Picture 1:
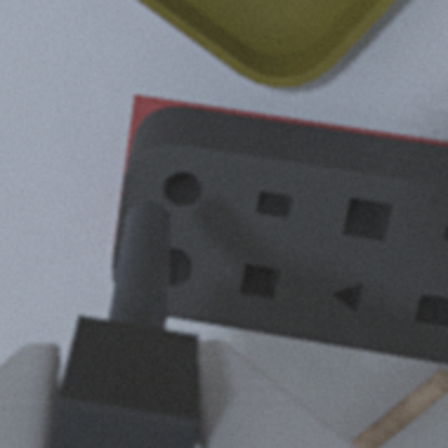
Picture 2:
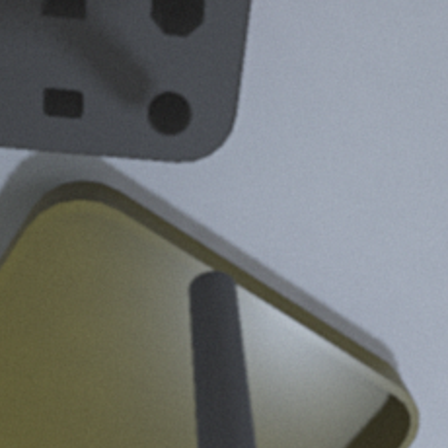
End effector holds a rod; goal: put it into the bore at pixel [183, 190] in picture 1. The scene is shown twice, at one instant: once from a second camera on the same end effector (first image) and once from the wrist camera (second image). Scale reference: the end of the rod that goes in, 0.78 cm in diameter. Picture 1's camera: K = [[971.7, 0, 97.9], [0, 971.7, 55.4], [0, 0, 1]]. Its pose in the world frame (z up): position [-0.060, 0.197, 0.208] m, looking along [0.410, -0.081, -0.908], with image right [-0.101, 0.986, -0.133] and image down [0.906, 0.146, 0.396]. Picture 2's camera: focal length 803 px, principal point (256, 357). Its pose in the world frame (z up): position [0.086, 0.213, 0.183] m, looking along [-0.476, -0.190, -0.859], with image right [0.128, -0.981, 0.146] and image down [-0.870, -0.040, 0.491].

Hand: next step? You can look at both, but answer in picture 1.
Swing the rod's back end 9° to the far side, pivoting on its leading end. Move the rod 5.7 mm right and 13.7 mm to the far side. Then slide it straight in.
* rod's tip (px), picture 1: (148, 223)
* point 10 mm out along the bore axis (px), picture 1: (181, 211)
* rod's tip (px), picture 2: (212, 289)
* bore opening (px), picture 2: (169, 113)
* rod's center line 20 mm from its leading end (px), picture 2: (220, 378)
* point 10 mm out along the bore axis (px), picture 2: (171, 131)
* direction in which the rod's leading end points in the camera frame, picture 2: [-0.10, -0.69, 0.72]
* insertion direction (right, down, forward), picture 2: [-0.13, -0.57, 0.81]
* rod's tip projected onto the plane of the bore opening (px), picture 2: (193, 182)
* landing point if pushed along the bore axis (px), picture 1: (163, 128)
